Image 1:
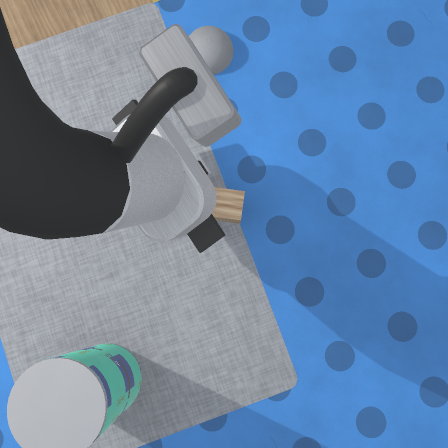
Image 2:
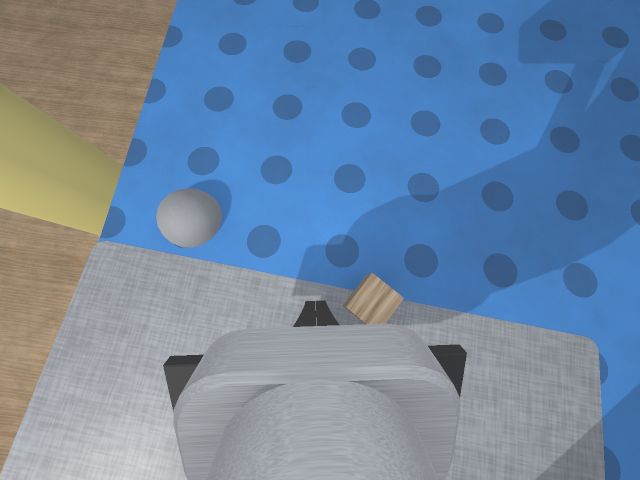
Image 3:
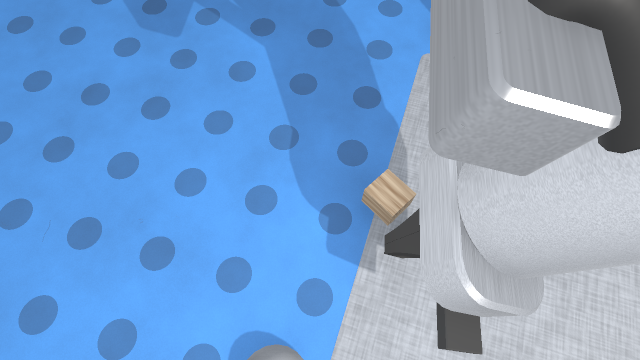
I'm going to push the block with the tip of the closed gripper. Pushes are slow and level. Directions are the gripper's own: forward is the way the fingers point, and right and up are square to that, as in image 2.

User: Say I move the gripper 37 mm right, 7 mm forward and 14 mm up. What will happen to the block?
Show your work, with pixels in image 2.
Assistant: The push goes from (315, 310) to (375, 282).
In image 2, it goes mostly right.
The center of mass is at (371, 302).
The push's line passes above the center of mass.
Pushing right, above the center of mass, turns it clockwise.
Answer: It slides, and turns clockwise by about 45° (seen from above).

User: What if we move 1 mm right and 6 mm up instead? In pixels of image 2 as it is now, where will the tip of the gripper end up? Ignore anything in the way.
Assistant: (318, 301)
